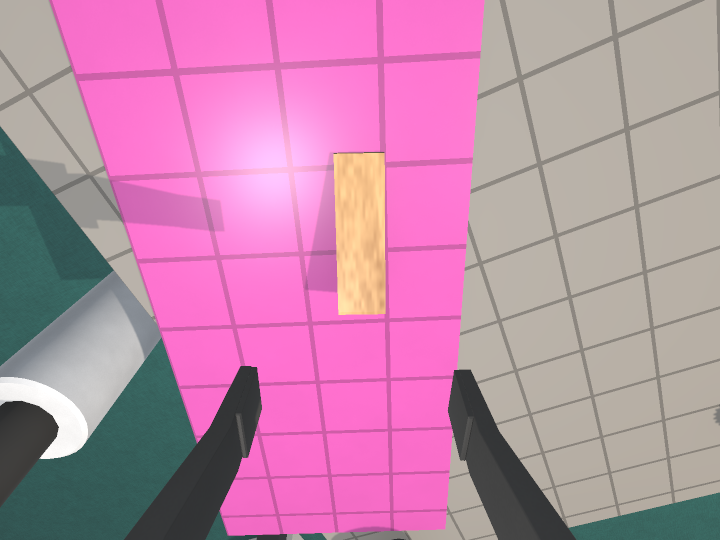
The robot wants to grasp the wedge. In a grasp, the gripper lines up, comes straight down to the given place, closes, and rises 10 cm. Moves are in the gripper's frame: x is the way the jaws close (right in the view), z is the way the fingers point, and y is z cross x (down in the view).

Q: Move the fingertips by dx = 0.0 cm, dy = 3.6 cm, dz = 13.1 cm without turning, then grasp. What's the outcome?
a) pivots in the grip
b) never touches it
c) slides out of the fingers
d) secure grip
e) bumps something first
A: d

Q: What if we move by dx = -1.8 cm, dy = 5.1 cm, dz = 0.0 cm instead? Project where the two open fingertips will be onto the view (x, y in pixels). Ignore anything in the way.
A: (227, 479) and (392, 481)

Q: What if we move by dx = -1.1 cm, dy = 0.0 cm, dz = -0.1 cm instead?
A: (229, 389) and (421, 392)

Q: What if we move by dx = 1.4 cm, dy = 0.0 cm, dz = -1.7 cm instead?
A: (290, 424) and (502, 427)

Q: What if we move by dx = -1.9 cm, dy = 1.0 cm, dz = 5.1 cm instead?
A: (245, 327) and (388, 329)

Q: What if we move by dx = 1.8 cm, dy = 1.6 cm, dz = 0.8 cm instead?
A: (314, 403) and (487, 405)

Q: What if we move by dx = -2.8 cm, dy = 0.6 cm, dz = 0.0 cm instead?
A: (184, 399) and (373, 401)

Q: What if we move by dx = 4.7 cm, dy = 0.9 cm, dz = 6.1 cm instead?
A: (380, 316) and (516, 318)
